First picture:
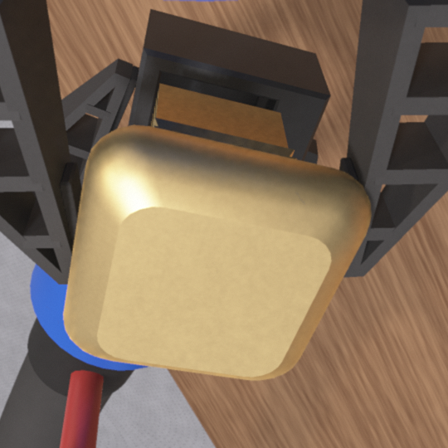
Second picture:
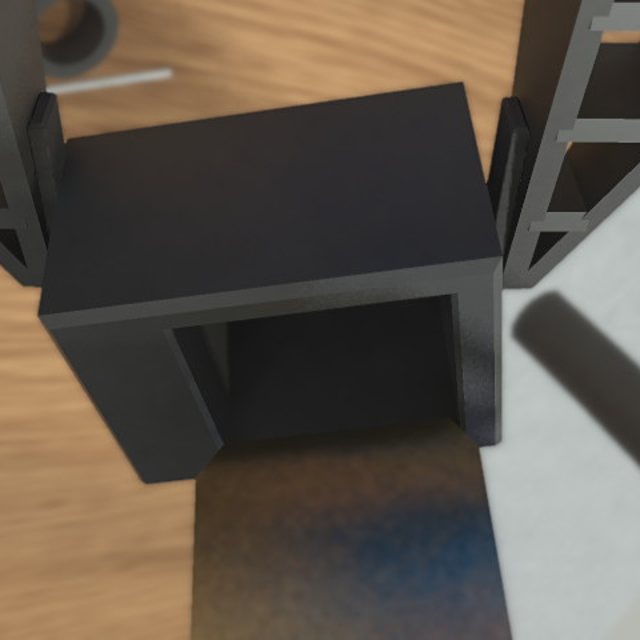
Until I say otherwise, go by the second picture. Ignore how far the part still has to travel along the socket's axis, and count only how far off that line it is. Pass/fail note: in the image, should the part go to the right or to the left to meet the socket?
To the left
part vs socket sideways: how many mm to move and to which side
2 mm, left
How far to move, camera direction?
5 mm toward the camera.
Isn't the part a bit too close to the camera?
No
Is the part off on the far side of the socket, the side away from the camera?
Yes
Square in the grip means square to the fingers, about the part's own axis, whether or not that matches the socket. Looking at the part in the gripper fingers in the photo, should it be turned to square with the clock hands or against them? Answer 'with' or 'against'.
against
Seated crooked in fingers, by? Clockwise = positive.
+16°
